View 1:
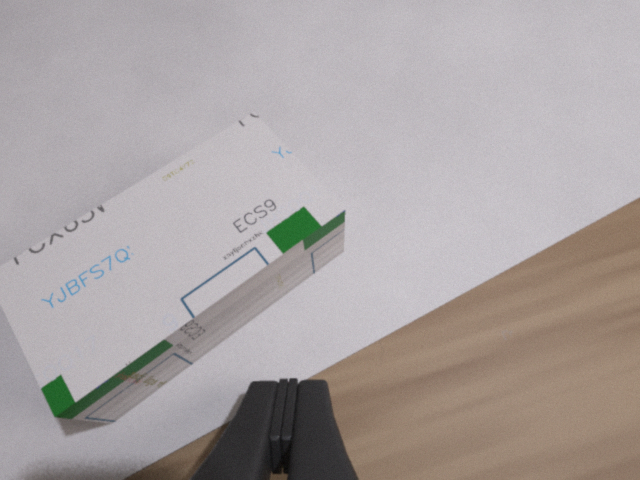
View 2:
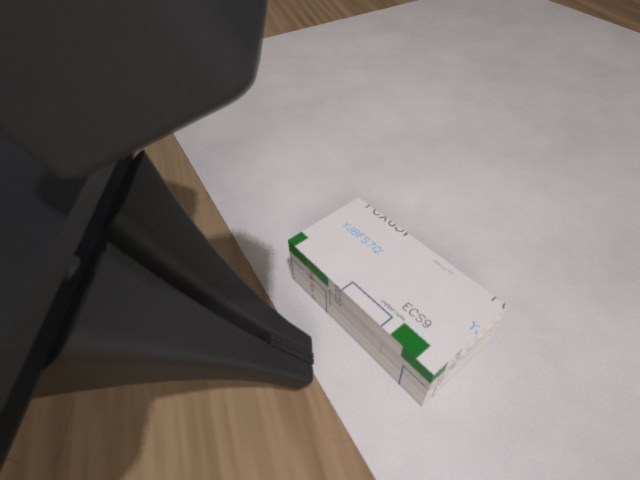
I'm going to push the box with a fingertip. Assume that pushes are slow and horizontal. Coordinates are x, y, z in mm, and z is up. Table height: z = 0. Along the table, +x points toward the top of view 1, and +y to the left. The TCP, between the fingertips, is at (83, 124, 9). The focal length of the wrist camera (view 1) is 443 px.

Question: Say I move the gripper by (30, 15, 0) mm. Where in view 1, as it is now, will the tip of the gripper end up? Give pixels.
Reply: (233, 266)

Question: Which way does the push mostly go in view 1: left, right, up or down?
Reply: up

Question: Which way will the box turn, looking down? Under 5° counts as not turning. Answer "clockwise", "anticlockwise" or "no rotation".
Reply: anticlockwise
